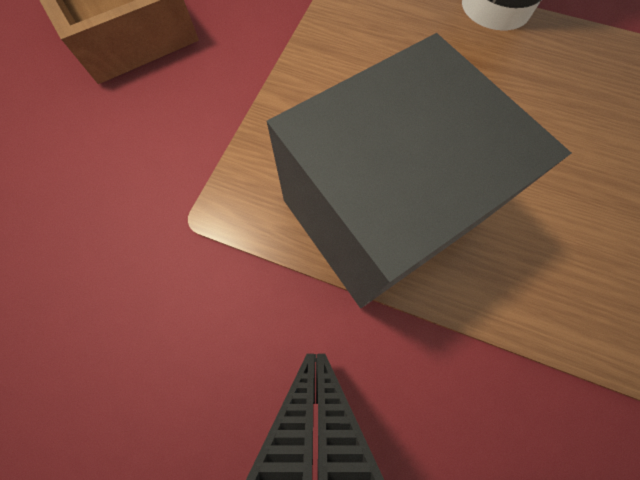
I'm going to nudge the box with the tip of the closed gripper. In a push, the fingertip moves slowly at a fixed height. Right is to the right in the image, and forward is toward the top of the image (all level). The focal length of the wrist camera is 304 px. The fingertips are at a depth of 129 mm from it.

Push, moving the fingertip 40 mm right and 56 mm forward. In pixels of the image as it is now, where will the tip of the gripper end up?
[398, 235]

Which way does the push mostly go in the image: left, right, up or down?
up

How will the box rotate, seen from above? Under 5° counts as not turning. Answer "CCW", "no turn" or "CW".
CCW

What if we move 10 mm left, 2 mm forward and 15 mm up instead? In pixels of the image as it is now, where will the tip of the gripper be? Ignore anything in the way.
[289, 355]
